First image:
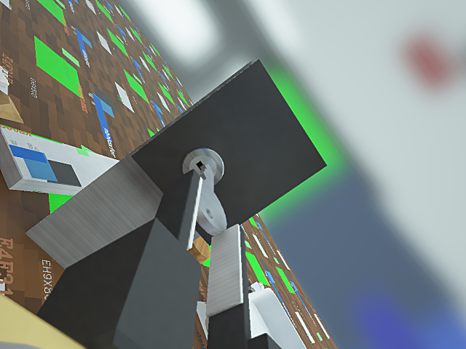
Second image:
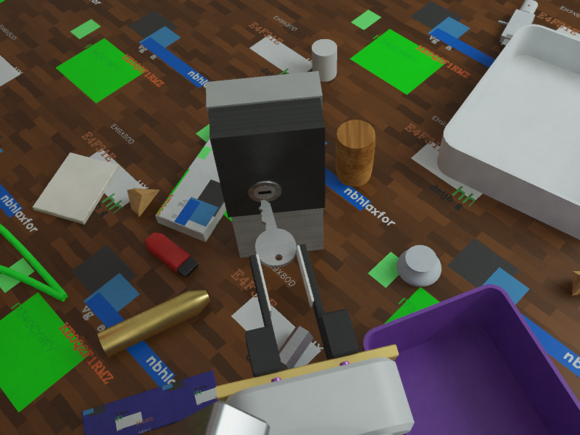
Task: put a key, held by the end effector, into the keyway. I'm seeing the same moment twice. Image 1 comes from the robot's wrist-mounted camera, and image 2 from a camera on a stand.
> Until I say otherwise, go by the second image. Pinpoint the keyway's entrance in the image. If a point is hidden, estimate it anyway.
[264, 192]

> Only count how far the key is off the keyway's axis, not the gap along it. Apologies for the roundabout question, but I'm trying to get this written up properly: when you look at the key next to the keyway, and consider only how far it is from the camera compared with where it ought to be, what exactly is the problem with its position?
It's too close to the camera

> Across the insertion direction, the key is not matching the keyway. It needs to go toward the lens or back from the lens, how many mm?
Back from the lens, 3.7 mm.

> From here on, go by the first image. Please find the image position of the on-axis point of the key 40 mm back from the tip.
[205, 220]

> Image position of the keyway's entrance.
[203, 168]

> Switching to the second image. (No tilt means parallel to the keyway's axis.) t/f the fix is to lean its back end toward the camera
true

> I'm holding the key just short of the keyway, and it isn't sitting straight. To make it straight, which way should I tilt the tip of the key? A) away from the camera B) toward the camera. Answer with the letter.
A

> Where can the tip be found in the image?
[262, 201]

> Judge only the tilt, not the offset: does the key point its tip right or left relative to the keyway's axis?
left

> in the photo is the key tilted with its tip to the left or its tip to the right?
left

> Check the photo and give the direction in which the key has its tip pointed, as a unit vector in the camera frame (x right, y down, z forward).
[-0.26, -0.85, 0.46]

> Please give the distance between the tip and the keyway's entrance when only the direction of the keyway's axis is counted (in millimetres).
8.8 mm

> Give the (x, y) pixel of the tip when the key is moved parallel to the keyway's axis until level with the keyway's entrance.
[261, 188]

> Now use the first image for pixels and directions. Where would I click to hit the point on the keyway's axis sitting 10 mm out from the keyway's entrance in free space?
[202, 174]

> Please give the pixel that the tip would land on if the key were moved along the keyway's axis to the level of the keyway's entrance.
[207, 161]

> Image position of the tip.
[206, 166]

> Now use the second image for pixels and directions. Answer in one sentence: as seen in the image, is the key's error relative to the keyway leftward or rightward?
Its error is leftward.

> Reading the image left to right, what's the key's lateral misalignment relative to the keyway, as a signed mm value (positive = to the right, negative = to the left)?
-1.6 mm

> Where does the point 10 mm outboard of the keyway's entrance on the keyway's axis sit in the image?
[265, 206]

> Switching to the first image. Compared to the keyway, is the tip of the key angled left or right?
Left.
